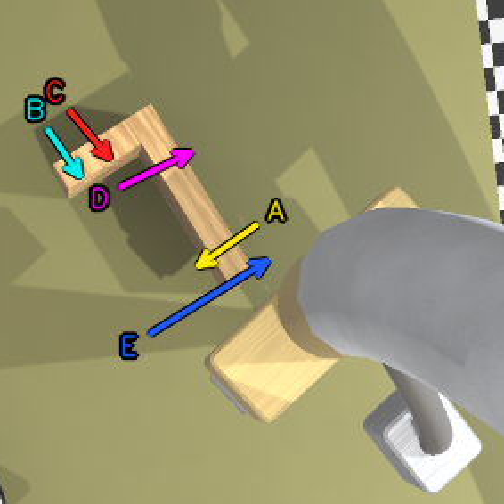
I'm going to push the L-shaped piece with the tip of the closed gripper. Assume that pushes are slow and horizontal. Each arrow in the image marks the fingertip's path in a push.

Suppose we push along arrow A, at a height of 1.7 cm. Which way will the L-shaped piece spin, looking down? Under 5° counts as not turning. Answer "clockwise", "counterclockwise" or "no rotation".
clockwise
